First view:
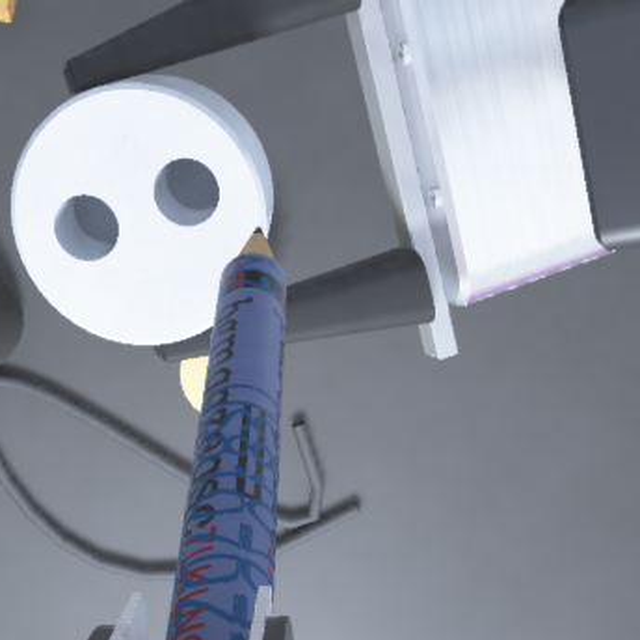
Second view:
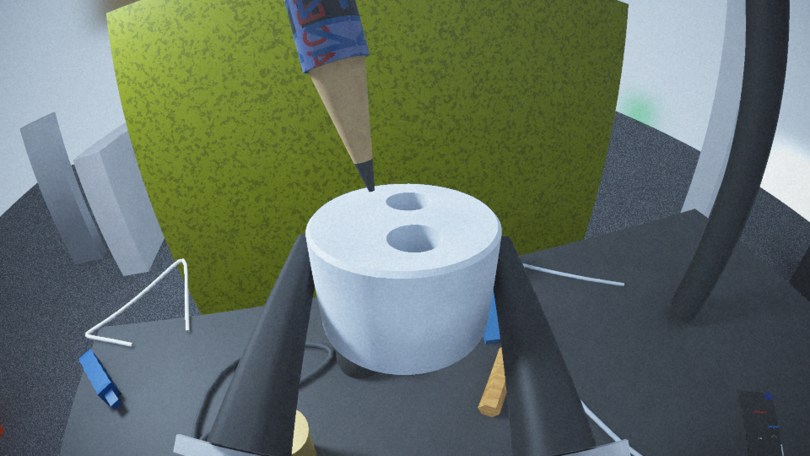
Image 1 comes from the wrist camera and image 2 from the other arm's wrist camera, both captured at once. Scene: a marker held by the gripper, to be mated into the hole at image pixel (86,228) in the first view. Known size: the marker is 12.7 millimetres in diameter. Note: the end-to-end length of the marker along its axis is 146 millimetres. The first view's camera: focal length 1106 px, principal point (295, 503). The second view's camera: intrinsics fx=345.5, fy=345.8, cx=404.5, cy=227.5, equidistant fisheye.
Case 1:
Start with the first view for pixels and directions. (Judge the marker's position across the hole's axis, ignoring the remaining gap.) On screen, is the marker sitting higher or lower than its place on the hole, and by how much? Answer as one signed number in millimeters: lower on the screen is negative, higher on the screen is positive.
+3.5 mm

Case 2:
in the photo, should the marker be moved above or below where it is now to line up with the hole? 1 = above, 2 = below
2

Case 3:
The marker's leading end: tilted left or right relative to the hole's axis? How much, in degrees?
left, 1 degree

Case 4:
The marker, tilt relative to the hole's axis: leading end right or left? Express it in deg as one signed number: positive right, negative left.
-1

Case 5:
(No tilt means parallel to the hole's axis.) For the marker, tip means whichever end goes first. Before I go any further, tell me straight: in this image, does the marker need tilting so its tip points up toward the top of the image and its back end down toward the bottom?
No

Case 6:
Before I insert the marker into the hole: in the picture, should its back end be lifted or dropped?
Lifted
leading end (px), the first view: (258, 228)
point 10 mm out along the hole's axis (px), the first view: (77, 236)
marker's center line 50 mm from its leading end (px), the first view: (247, 346)
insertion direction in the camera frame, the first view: [0.02, -0.41, 0.91]
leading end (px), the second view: (371, 190)
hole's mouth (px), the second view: (408, 200)
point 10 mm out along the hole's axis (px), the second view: (408, 171)
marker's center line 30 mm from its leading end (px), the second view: (331, 43)
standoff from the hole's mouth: 1.95 cm
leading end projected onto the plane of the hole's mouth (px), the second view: (376, 271)
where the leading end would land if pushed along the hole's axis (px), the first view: (263, 213)

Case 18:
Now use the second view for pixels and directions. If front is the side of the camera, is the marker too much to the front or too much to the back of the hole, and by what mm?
Too much to the front, 39.3 mm.

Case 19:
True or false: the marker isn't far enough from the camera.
True
